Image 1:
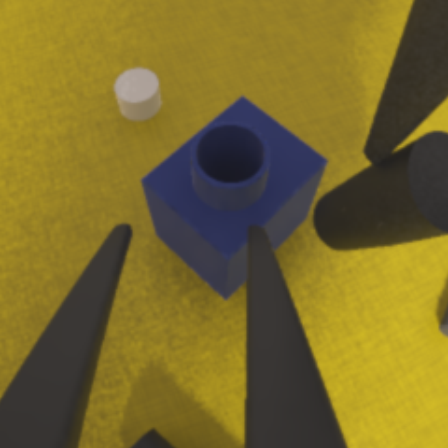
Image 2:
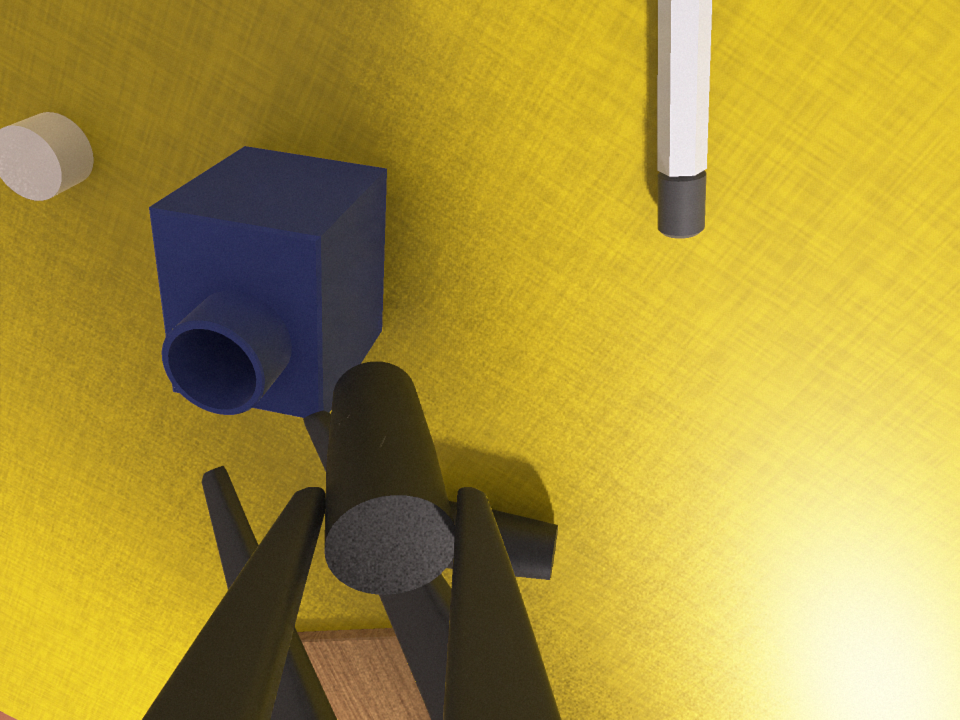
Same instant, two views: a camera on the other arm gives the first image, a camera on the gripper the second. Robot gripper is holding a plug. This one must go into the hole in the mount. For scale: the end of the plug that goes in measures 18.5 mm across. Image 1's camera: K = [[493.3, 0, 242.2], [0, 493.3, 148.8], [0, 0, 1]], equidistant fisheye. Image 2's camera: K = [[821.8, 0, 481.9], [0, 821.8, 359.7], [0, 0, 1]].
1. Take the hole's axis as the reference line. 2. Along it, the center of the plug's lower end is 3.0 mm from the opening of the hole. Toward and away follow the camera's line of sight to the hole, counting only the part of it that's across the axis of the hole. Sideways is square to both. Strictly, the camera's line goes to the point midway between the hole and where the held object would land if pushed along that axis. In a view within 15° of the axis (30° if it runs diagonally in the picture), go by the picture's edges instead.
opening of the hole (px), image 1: (230,152)
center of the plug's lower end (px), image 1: (340,220)
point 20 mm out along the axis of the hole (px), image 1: (232,108)
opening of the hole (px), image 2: (212,370)
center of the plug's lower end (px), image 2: (374,396)
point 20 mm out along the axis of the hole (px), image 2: (158,427)
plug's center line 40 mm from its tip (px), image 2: (391,544)
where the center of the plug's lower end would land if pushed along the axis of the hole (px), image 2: (379,388)
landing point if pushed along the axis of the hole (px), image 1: (337,225)
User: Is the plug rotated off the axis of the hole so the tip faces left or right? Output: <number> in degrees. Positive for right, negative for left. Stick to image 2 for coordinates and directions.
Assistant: -17
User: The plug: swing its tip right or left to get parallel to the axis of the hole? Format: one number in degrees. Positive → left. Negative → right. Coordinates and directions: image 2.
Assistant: -17
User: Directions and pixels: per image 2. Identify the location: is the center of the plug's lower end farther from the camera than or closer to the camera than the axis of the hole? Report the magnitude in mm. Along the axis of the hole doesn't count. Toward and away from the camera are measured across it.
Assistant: closer, 21 mm
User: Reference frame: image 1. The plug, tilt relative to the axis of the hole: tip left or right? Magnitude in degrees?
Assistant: left, 20°
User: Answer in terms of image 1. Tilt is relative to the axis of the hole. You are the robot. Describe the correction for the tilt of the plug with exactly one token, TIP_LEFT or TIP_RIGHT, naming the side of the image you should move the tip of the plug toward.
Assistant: TIP_RIGHT
